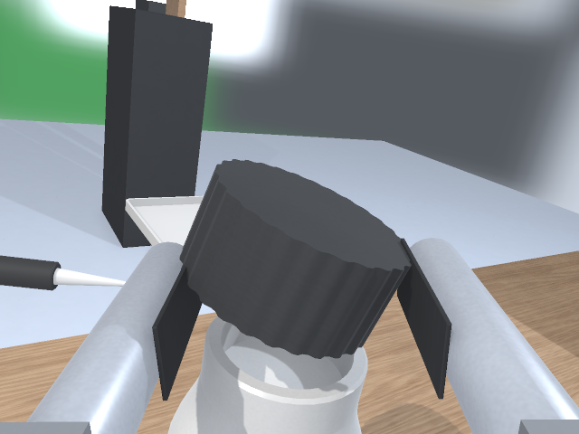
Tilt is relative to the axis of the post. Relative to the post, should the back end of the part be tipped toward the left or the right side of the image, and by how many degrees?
Toward the left side, 14 degrees

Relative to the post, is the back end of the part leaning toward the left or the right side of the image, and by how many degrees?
Toward the right side, 14 degrees

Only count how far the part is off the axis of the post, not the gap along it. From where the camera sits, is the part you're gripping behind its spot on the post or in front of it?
In front

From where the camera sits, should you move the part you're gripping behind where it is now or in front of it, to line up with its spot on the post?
Behind

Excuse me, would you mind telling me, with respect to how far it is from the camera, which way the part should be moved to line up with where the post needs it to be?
Farther from the camera

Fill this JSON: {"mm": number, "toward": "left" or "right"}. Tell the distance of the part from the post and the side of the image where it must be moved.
{"mm": 5.3, "toward": "right"}

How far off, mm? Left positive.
5.3 mm

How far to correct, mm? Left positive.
-5.3 mm

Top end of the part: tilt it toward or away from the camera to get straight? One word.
toward

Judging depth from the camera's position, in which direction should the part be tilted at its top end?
Toward the camera's position

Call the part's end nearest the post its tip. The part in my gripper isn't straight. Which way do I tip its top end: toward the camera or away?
Toward the camera.
